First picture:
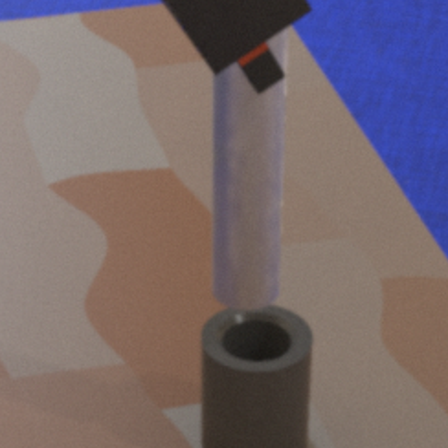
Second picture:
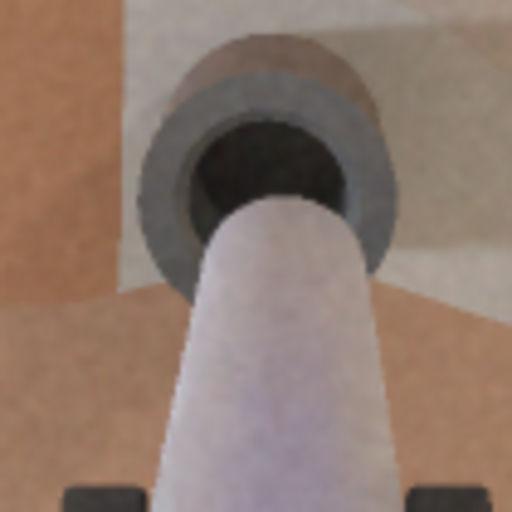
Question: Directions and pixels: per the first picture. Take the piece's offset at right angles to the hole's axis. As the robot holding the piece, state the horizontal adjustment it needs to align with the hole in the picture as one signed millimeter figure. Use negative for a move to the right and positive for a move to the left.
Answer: -4 mm
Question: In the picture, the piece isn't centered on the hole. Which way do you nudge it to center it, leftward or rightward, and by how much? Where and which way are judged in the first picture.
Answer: Rightward, 4 mm
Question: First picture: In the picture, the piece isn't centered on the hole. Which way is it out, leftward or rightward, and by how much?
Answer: Leftward, 4 mm
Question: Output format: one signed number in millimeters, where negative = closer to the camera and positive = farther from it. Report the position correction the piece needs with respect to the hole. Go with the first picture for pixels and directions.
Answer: 4
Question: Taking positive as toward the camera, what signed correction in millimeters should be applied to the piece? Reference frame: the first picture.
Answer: -4 mm
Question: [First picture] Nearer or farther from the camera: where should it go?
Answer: farther
